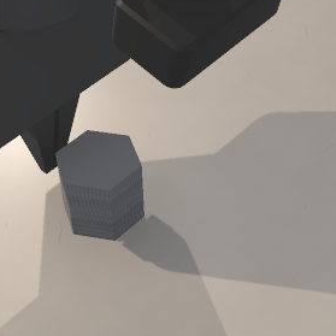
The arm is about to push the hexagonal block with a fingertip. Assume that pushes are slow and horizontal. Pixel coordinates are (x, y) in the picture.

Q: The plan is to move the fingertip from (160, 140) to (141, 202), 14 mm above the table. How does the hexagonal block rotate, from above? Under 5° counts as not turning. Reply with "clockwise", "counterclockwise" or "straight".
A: clockwise

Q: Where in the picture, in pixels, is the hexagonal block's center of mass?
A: (101, 185)

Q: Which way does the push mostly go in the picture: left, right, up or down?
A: down
